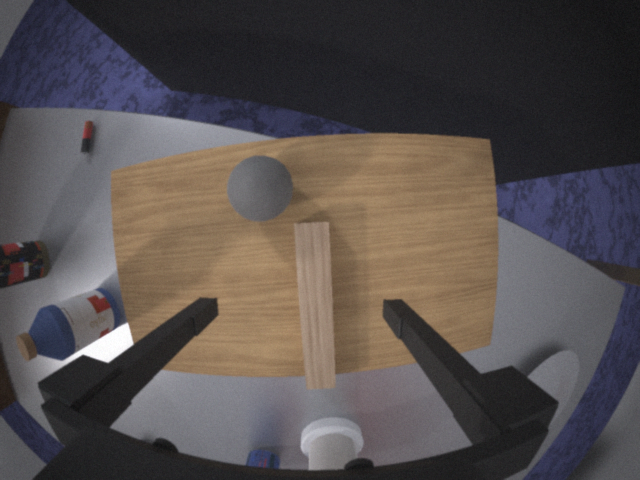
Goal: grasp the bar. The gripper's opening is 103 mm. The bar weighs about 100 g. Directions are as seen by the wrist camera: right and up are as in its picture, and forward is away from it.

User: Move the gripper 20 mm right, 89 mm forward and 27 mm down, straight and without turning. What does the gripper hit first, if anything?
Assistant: Nothing

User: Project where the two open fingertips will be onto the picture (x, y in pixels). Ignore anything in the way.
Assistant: [274, 311] and [380, 310]

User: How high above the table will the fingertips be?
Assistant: 49 mm

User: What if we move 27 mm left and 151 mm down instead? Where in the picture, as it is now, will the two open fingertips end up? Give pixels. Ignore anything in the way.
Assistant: [214, 464] and [334, 474]

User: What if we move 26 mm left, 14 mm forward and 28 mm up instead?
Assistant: [190, 259] and [339, 261]

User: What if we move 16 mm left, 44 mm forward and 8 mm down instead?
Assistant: [220, 301] and [348, 304]

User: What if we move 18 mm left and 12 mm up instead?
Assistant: [191, 286] and [353, 289]
